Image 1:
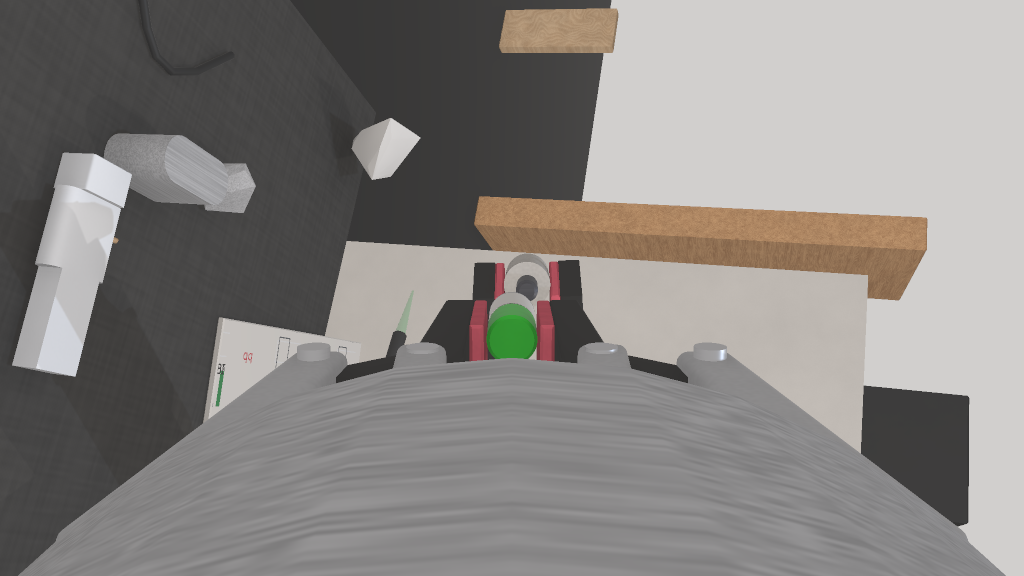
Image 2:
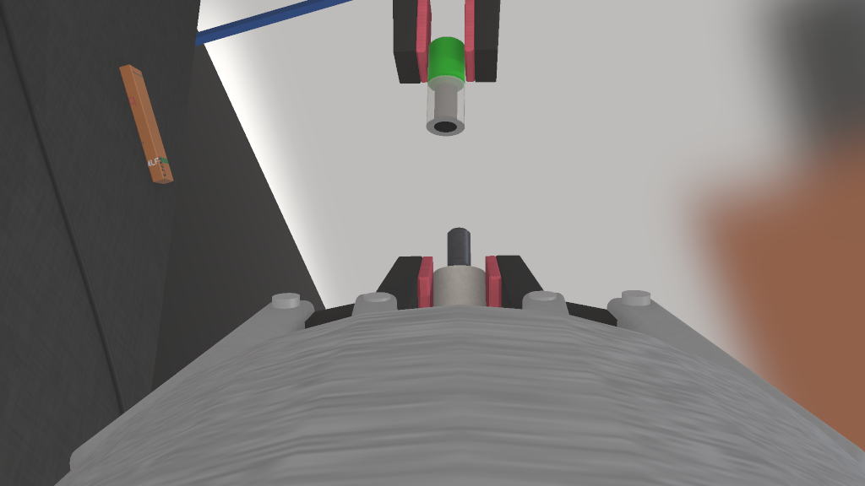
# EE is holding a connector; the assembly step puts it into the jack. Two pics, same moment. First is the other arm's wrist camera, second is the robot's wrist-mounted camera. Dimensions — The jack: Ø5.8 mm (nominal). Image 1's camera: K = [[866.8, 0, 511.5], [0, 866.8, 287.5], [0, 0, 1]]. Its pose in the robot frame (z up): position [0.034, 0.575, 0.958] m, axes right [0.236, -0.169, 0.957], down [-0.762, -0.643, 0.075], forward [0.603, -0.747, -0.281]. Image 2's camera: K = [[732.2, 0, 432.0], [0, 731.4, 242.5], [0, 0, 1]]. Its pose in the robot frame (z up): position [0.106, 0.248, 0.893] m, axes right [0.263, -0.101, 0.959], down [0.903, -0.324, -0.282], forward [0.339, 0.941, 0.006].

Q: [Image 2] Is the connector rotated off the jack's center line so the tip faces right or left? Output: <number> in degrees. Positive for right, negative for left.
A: -1
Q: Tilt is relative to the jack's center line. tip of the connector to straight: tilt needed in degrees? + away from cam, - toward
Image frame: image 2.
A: -2°
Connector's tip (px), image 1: (526, 291)
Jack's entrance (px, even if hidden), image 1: (512, 314)
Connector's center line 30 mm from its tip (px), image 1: (527, 275)
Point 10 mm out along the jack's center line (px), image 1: (512, 304)
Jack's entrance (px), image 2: (445, 126)
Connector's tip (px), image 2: (458, 230)
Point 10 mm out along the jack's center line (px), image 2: (444, 162)
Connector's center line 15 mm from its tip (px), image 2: (459, 290)
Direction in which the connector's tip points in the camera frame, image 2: [0.00, -0.93, 0.37]
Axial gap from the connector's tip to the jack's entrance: 28.1 mm
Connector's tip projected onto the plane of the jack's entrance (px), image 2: (460, 126)
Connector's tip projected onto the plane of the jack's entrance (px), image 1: (529, 315)
